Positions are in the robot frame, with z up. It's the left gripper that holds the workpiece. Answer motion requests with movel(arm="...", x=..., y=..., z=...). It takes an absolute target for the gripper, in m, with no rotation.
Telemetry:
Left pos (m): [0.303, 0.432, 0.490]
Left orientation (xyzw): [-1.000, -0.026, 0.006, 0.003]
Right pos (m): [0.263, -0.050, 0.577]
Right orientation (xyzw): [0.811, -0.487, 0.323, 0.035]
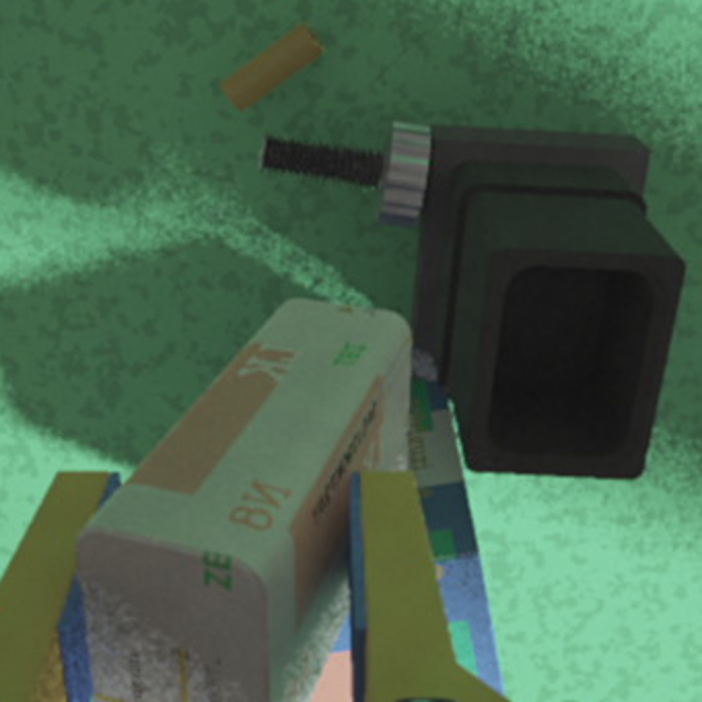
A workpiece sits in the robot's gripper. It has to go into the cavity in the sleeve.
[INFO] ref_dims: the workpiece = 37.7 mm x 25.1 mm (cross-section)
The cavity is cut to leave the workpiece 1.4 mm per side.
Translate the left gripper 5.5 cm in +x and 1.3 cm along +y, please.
movel(arm="left", x=0.358, y=0.445, z=0.490)
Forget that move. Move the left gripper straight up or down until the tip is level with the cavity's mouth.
movel(arm="left", x=0.303, y=0.432, z=0.485)
